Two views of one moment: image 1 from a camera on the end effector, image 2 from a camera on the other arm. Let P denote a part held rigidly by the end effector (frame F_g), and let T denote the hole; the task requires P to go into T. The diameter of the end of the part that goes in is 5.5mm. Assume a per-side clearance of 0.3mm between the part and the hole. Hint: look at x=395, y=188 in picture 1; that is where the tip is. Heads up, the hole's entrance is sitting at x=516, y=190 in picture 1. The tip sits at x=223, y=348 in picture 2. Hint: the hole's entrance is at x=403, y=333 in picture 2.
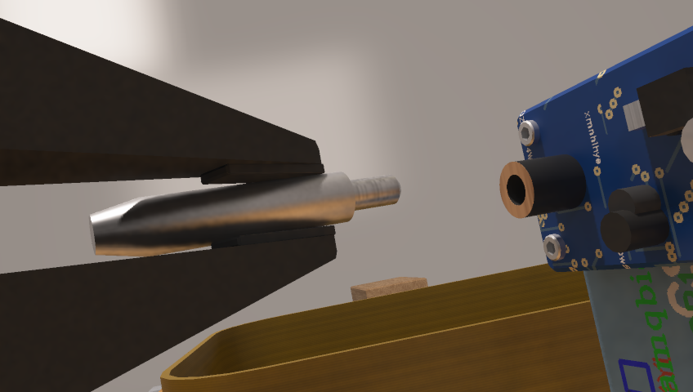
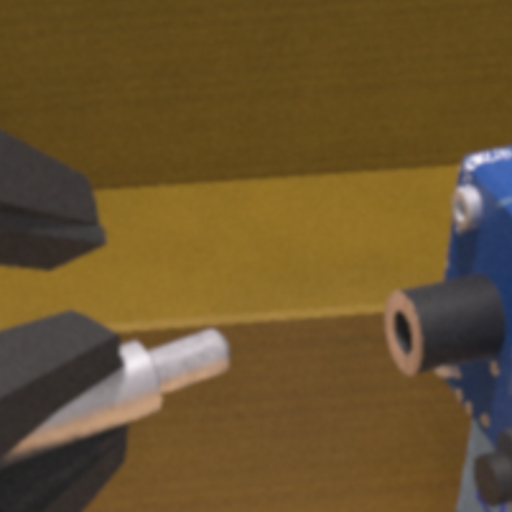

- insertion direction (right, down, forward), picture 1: [0.94, -0.14, 0.31]
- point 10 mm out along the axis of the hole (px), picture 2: x=332, y=348
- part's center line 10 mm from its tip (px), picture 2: x=152, y=373
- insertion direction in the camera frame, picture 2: [0.95, -0.22, 0.20]
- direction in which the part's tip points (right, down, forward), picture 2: [0.89, -0.34, 0.30]
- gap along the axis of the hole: 25.1 mm
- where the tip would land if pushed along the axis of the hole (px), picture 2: x=405, y=308
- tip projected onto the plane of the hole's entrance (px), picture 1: x=511, y=170

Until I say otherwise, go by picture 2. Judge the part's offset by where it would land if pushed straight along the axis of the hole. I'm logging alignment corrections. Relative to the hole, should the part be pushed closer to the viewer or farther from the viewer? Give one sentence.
It should be pushed farther from the viewer.

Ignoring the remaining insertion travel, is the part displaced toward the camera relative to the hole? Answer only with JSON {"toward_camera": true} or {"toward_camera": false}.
{"toward_camera": true}

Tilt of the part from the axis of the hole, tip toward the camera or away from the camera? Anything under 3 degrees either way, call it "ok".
away

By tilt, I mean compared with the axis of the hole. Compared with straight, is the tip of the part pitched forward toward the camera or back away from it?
The tip is pitched back away from the camera.

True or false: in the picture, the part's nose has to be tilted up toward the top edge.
False
